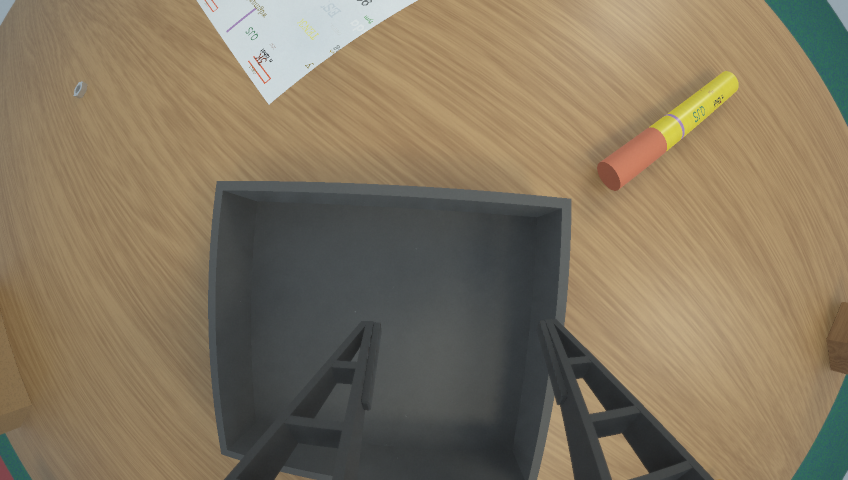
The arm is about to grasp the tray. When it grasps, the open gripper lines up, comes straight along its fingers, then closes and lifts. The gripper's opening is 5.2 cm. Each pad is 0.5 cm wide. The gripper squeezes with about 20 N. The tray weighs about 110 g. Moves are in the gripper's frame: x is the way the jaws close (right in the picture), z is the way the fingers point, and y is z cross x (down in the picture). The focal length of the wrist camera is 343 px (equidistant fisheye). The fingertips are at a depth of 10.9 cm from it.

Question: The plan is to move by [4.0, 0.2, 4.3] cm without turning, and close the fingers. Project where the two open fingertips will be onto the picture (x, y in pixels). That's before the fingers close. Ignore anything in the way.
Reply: [485, 257] and [593, 256]

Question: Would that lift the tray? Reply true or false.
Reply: true

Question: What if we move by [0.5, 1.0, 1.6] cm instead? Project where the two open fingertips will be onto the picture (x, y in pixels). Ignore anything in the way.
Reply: [400, 314] and [534, 312]

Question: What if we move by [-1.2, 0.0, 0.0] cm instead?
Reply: [345, 325] and [502, 326]
